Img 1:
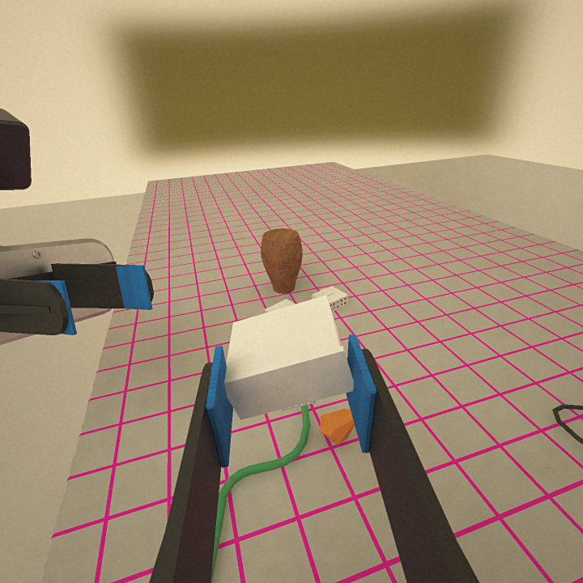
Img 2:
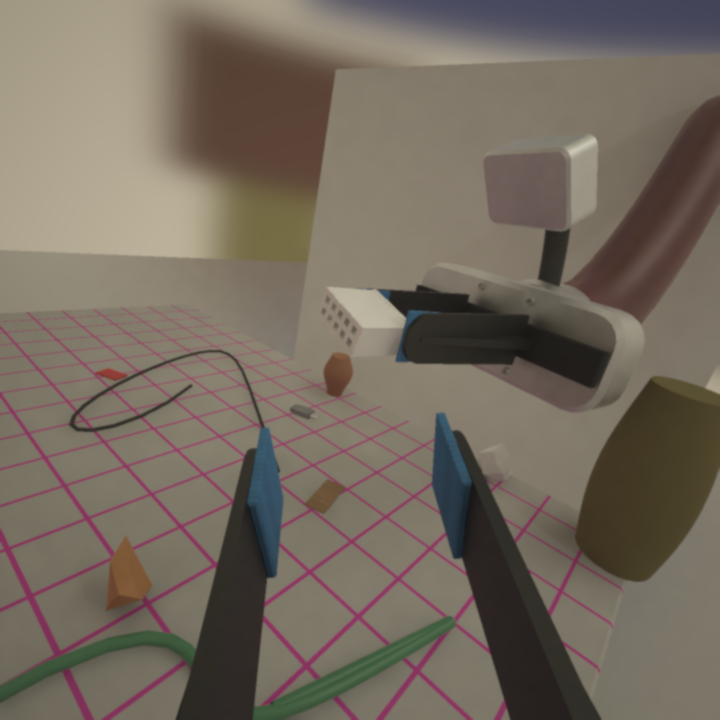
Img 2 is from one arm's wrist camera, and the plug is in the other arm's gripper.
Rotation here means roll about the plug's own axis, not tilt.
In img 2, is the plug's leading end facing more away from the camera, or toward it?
Toward
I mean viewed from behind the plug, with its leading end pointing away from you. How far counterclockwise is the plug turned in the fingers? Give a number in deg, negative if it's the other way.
15
